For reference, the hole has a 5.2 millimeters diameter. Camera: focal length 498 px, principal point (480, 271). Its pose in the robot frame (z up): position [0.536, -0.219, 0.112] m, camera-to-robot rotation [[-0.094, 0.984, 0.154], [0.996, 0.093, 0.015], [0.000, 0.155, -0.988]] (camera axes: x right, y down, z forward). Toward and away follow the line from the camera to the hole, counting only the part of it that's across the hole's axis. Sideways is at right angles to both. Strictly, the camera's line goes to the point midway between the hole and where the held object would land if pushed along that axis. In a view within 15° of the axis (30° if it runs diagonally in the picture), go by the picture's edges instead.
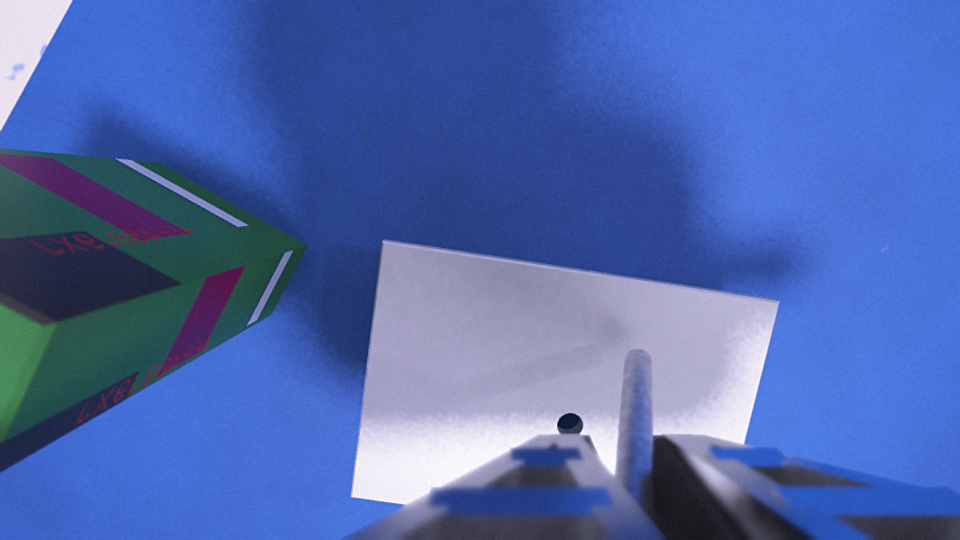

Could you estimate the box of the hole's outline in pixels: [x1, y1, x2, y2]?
[556, 413, 583, 437]

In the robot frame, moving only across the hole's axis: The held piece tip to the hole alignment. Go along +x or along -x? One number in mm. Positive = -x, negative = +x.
-16.7

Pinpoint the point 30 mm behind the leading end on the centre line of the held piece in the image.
(634, 469)

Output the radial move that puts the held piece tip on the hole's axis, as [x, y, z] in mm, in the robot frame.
[16.7, -8.8, 0.0]

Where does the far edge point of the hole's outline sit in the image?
(576, 436)

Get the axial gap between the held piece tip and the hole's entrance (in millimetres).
7.4 mm

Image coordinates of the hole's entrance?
(570, 425)

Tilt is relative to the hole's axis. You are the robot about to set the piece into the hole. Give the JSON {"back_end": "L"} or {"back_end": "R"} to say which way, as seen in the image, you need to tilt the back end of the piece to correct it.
{"back_end": "R"}

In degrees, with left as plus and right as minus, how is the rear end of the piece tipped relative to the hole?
+19.2°

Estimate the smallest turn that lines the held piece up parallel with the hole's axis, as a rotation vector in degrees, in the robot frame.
[-17, -9, 0]

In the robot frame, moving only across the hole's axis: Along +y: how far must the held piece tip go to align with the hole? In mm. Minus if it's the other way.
-8.8

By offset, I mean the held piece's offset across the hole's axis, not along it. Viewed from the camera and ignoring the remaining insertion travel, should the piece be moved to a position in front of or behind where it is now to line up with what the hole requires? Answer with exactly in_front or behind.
behind

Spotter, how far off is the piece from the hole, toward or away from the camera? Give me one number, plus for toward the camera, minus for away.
+8.2 mm

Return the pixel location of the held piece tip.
(638, 360)

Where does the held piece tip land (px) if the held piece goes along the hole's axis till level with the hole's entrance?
(626, 348)

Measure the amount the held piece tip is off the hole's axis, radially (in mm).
18.9 mm
